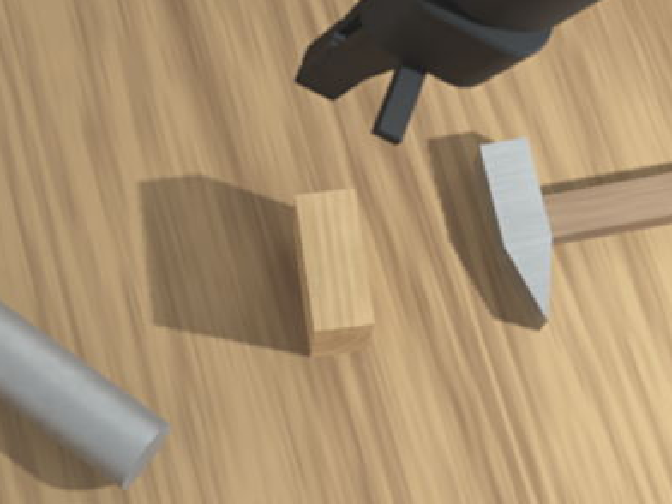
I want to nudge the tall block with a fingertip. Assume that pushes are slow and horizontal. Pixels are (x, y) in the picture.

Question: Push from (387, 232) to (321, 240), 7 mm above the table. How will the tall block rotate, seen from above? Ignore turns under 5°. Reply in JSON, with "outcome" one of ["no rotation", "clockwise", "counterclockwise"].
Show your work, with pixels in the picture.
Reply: In the picture, it goes mostly left.
The center of mass is at (332, 275). Projected to the push's height, it's at (330, 287).
The push's line passes above the center of mass.
Pushing left, above the center of mass, turns it counterclockwise.
Answer: {"outcome": "counterclockwise"}
